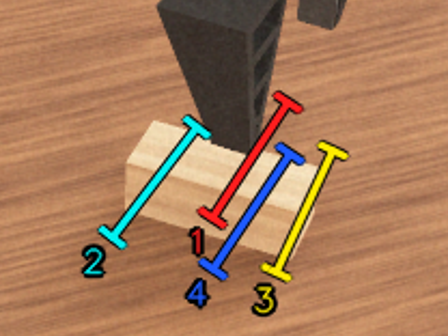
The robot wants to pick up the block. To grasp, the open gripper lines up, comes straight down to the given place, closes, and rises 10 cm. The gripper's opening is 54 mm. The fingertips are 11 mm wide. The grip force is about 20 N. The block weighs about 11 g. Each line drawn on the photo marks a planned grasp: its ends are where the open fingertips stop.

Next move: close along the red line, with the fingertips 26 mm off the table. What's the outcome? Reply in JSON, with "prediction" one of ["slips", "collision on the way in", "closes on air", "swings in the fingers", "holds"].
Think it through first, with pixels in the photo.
Open fingertips: [212, 217] and [287, 102]
Way in: clear.
Between the pads: nothing. They close 7 mm short of it.
Answer: {"prediction": "closes on air"}
